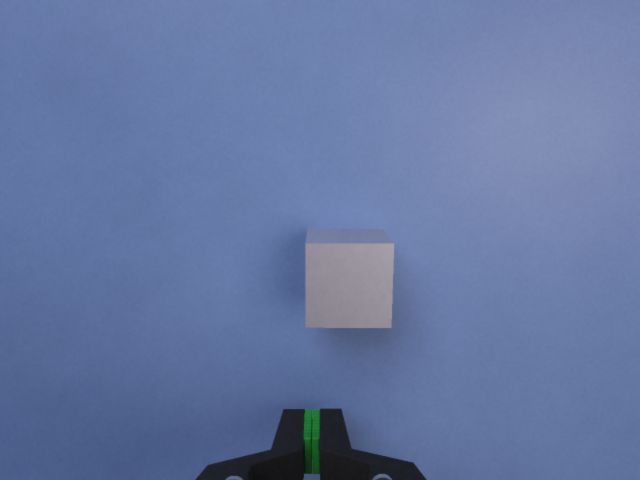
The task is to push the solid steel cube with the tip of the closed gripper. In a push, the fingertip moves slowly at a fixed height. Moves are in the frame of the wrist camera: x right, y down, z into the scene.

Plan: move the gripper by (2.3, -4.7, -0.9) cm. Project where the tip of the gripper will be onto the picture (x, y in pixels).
(386, 287)

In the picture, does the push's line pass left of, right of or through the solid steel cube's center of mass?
Right of it

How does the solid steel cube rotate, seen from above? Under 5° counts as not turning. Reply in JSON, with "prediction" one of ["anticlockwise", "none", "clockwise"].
{"prediction": "anticlockwise"}
